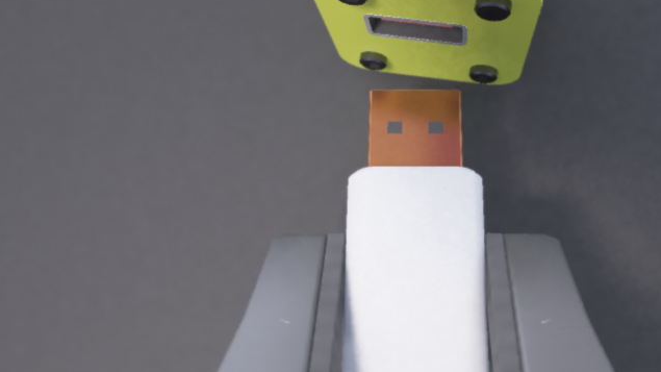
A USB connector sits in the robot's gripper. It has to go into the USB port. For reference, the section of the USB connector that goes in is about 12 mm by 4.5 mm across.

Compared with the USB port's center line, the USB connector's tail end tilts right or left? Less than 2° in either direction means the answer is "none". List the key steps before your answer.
Tip at [415, 98]
30 mm back along its center line: [415, 316]
If it were straight, that would be at [382, 318]
The difference has a component of 30.3 px right
At about 7.89 px/mm, that's 30.3 / 7.89 = 3.8 mm
Its tail end leans asin(3.8 / 30) = 7° that way, so its tip points left
Answer: right
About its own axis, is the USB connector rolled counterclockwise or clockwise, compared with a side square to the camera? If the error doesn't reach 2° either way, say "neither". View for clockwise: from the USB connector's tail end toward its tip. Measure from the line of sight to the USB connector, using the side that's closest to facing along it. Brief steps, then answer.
Across its tip, its midline runs from [371, 98] to [459, 98]
Square to the camera, that would run from [371, 98] to [459, 98]
So it's rolled about 0°
Answer: neither
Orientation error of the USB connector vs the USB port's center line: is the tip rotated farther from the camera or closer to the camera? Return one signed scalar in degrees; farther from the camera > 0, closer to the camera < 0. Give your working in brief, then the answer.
If it were straight, the USB connector would be seen about 72° from end-on
It's seen about 58° from end-on
Its tail end leans 72 - 58 = 14° closer to the camera, so its tip points farther from the camera
Answer: 14
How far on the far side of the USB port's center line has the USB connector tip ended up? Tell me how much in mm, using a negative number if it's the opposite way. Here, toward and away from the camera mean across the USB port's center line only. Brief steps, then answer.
Tip at [415, 98], USB port at [416, 30]
Gap along the axis ≈ 8.7 mm
Pushed straight in, it lands at [424, 36]
Its miss has a component of 4.9 px farther from the camera
Scale that way ≈ 3.22 px/mm
Offset = 4.9 / 3.22 = 1.5 mm
Answer: 1.5
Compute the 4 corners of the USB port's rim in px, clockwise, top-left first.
[367, 15], [463, 26], [462, 43], [372, 33]
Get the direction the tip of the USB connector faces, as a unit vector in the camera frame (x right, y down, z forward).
[0.00, -0.96, 0.29]
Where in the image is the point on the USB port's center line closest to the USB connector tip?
[406, 93]
